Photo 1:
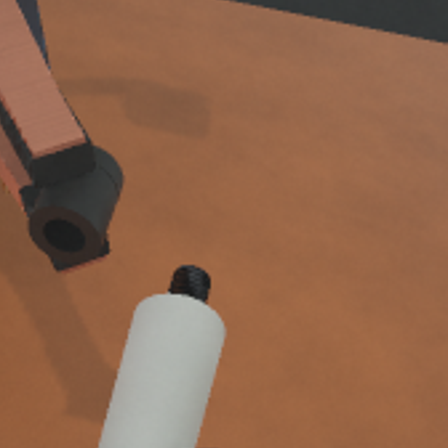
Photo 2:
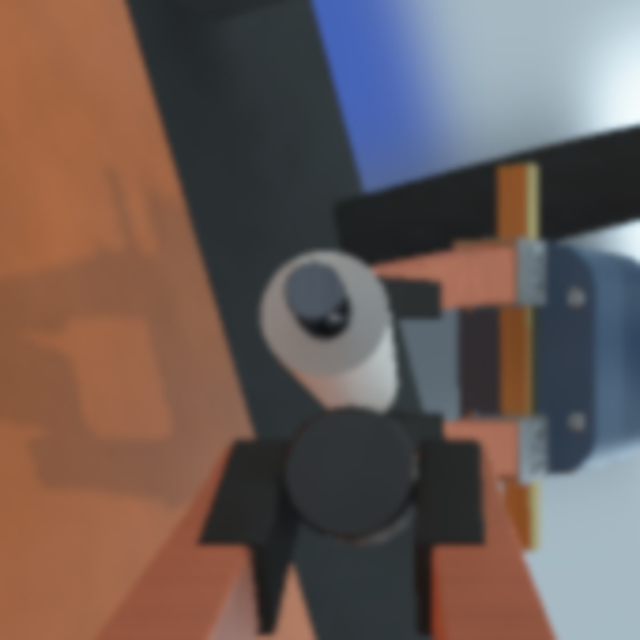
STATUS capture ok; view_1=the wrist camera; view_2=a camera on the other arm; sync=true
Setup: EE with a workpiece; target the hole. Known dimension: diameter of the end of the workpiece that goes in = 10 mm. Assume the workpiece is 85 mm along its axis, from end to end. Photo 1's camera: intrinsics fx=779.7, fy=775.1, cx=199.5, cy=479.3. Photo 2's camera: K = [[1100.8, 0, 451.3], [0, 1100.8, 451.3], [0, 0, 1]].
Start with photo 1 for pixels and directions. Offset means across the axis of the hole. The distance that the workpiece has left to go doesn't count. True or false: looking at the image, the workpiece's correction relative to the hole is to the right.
False
